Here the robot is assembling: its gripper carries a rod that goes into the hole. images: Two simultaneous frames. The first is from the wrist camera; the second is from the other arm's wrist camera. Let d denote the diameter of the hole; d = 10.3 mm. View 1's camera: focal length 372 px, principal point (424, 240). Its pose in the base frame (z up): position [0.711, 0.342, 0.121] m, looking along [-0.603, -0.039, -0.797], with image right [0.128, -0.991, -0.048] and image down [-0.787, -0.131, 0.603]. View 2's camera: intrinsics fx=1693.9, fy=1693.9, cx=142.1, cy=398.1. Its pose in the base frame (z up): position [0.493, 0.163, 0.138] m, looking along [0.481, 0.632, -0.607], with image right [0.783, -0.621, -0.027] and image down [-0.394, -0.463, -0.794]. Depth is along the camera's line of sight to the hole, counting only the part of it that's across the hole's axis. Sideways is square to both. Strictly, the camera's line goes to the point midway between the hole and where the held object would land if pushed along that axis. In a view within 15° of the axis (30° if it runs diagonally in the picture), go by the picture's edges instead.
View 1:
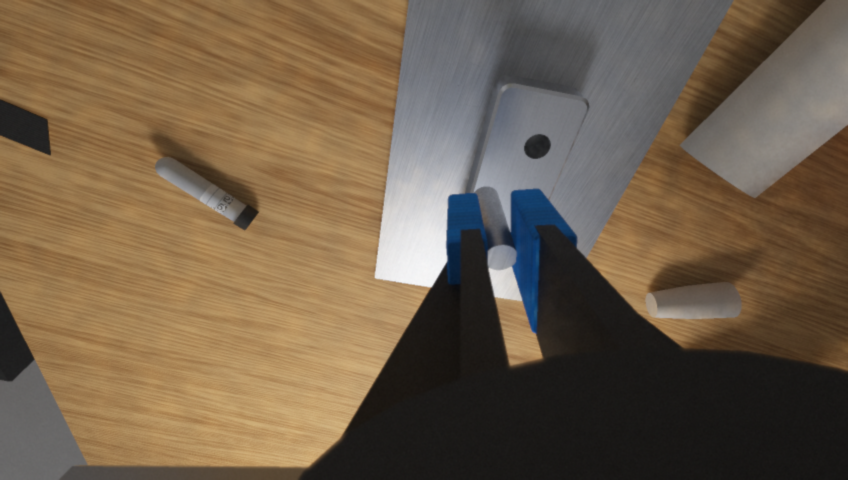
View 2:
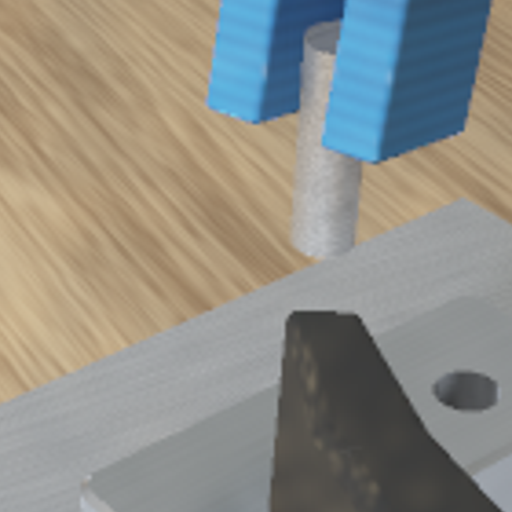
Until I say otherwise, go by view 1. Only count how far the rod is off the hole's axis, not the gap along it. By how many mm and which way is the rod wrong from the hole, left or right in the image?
23.6 mm left
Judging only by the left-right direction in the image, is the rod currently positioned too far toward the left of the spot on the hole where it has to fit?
Yes
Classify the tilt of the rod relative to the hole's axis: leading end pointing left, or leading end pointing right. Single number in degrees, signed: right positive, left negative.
-3
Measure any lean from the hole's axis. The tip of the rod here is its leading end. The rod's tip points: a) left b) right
a
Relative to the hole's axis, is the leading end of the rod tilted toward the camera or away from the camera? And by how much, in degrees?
toward, 2°
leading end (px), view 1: (485, 198)
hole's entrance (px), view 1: (537, 146)
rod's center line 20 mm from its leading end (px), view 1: (493, 231)
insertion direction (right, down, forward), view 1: [0.05, -0.60, 0.80]
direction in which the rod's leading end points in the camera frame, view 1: [-0.01, -0.62, 0.79]
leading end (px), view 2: (322, 238)
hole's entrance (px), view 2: (467, 391)
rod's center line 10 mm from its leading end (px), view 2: (327, 182)
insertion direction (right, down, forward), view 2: [0.03, 0.79, 0.61]
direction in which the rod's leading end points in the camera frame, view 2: [0.00, 0.76, 0.65]
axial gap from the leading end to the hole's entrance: 23.2 mm
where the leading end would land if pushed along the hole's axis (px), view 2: (317, 364)
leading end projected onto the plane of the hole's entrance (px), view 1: (480, 169)
